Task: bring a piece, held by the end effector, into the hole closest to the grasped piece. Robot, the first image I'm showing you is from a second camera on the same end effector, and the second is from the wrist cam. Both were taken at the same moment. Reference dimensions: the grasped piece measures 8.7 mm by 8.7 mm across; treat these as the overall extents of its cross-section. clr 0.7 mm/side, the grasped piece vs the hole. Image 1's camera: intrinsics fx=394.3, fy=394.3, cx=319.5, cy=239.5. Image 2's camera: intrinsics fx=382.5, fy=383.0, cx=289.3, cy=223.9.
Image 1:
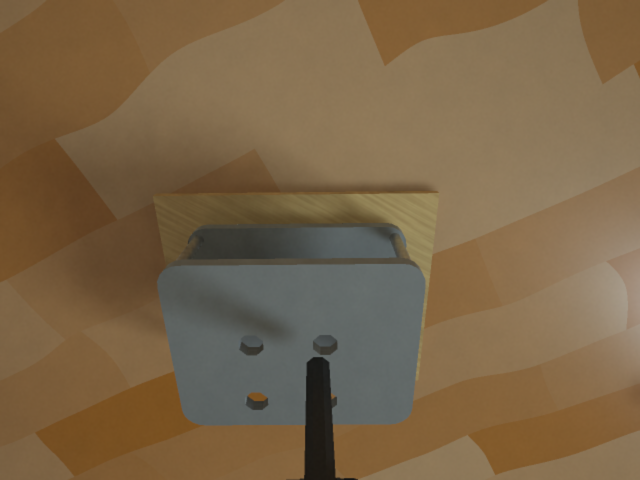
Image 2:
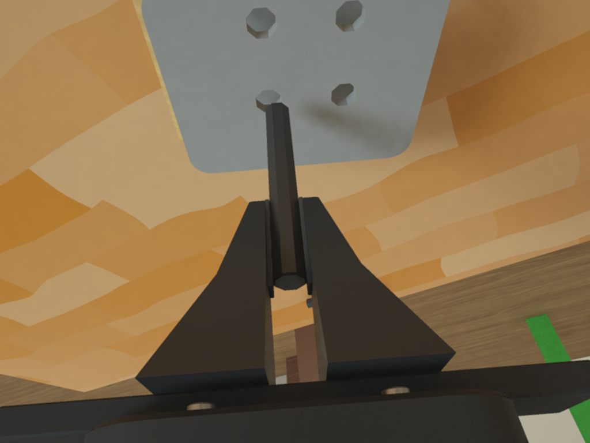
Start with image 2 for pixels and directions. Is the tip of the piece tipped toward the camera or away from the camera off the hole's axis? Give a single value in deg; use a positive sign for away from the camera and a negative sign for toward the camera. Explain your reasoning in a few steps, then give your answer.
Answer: Tip at (277, 111)
50 mm back along its center line: (284, 212)
If it were straight, that would be at (288, 213)
The difference has a component of 1.8 px toward the camera
At about 2.13 px/mm, that's 1.8 / 2.13 = 0.8 mm
Its back end leans asin(0.8 / 50) = 1° that way, so its tip points away from the camera
=> +1
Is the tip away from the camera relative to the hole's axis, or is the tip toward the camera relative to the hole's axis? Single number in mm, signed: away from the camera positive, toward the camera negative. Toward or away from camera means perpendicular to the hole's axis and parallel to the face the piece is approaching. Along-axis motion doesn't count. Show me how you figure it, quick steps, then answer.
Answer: Image 2: tip at (277, 111), hole at (268, 101)
Image 1: tip at (317, 365), hole at (325, 344)
Let g be the gap along the axis, d the offset away from image 2's camera, and s the offset to the right in image 2
s ≈ 2.9 mm
In image 2 it looks 4.0 mm out along the axis: 0.57 g + 0.82 d - 0.01 s = 4.0
In image 1 it looks 7.5 mm out along the axis: 0.62 g - 0.78 d + 0.01 s = 7.5
Solving: g = 9.7 mm, d = -1.8 mm
=> -1.8
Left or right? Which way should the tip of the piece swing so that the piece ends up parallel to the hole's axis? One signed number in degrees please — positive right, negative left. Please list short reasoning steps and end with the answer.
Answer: Tip at (277, 111)
50 mm back along its center line: (284, 212)
If it were straight, that would be at (288, 213)
The difference has a component of 3.5 px left
At about 3.35 px/mm, that's 3.5 / 3.35 = 1.0 mm
Its back end leans asin(1.0 / 50) = 1° that way, so its tip points right
=> -1
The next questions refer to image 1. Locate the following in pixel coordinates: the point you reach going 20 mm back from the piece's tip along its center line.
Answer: (318, 406)
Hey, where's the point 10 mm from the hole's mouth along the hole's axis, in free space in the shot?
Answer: (325, 361)
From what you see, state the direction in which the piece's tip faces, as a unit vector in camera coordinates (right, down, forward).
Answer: [-0.02, -0.41, 0.91]
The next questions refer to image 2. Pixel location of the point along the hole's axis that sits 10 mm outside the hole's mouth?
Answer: (270, 116)
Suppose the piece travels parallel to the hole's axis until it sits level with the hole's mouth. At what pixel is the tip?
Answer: (275, 96)
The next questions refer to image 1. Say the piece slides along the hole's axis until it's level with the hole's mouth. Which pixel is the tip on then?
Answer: (318, 348)
